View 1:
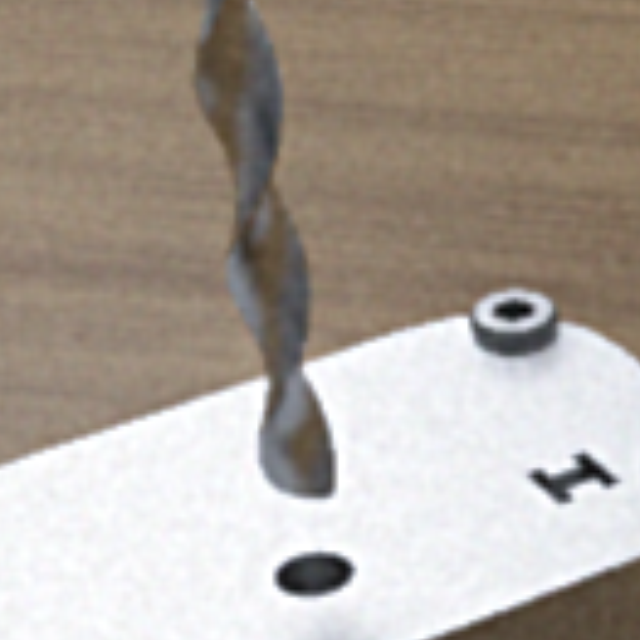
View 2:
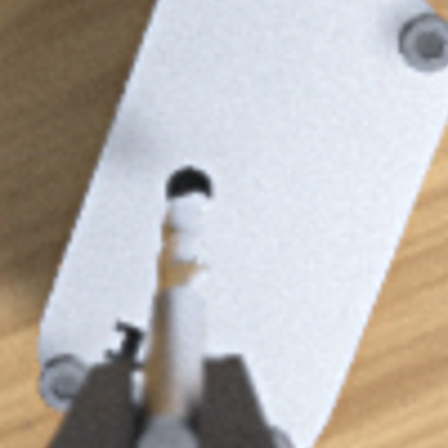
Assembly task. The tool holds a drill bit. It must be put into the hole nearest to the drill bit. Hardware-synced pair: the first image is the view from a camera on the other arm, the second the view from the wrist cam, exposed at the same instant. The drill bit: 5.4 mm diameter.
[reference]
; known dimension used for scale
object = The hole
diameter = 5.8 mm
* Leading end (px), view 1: (301, 488)
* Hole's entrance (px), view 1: (314, 574)
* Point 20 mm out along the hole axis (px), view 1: (275, 324)
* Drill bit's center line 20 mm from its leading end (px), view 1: (260, 226)
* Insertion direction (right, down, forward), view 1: [0.02, 0.78, 0.63]
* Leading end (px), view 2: (187, 205)
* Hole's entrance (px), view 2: (189, 190)
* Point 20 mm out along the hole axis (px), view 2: (185, 234)
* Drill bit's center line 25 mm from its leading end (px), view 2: (182, 266)
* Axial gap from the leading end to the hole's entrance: 7.1 mm
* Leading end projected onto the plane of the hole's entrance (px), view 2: (189, 190)
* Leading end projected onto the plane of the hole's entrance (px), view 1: (314, 573)

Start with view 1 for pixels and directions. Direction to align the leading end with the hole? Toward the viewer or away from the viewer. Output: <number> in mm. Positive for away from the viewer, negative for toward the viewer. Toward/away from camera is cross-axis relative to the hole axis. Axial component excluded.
0.0

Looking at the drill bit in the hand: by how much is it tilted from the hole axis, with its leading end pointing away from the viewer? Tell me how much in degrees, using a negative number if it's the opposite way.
0
